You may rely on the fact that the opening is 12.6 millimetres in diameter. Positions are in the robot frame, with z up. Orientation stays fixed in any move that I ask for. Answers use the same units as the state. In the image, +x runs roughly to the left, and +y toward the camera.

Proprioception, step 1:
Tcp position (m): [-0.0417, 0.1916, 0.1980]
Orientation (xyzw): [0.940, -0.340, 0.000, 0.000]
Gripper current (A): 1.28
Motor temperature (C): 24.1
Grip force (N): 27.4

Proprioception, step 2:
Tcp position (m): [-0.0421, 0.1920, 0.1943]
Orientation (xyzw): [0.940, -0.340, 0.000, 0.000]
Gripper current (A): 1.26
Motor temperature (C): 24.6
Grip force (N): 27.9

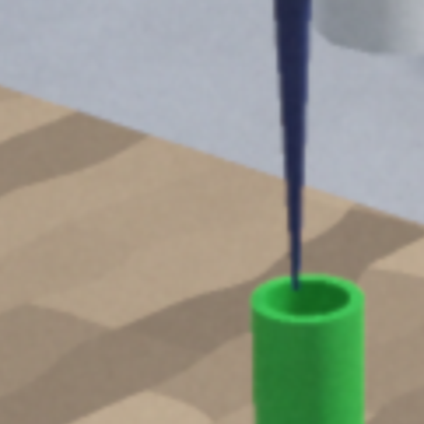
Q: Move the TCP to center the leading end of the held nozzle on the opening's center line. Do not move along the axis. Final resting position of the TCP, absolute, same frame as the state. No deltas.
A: [-0.0435, 0.1933, 0.1943]
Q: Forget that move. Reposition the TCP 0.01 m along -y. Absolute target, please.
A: [-0.0421, 0.1820, 0.1943]
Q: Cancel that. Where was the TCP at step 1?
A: [-0.0417, 0.1916, 0.1980]
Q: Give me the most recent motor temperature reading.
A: 24.6 C
